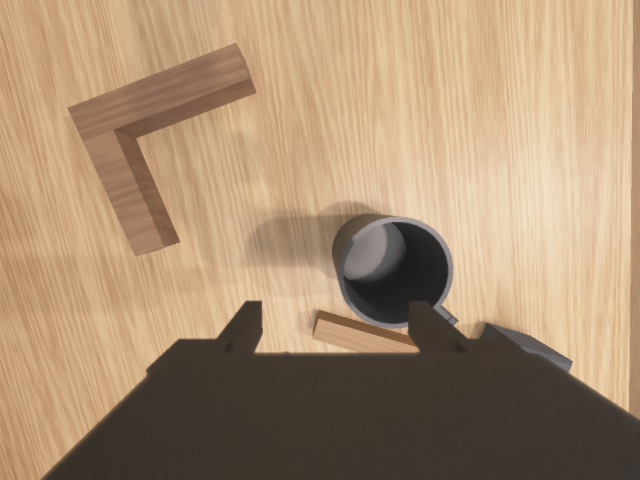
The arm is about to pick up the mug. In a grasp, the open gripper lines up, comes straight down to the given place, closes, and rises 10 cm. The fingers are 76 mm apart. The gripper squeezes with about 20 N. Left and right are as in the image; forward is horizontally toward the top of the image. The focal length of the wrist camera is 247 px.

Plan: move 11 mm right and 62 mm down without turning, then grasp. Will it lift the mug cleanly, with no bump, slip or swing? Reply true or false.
true

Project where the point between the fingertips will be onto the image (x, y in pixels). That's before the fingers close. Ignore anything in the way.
(344, 281)

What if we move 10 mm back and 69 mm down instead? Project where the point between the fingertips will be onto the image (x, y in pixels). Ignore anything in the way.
(329, 291)

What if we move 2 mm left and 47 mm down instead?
(327, 287)
